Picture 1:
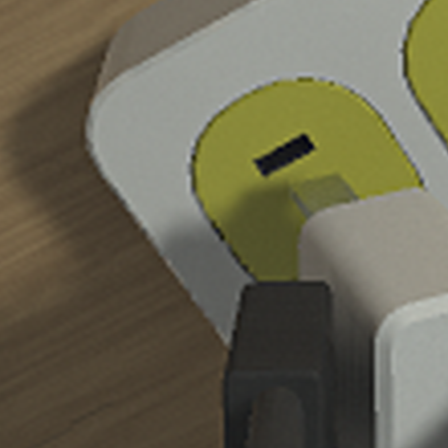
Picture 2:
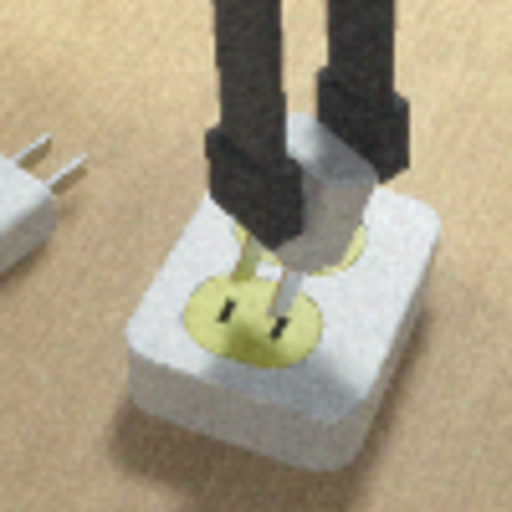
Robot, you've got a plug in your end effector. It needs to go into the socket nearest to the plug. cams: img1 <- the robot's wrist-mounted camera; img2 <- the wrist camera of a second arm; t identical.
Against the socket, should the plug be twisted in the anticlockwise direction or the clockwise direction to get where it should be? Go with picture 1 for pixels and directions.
anticlockwise

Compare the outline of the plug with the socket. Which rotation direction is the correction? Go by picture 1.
Counterclockwise

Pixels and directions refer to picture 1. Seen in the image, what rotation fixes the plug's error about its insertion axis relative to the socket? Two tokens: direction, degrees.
anticlockwise 29

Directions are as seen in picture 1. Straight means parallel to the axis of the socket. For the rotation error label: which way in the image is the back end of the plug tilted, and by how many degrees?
Right, 21°
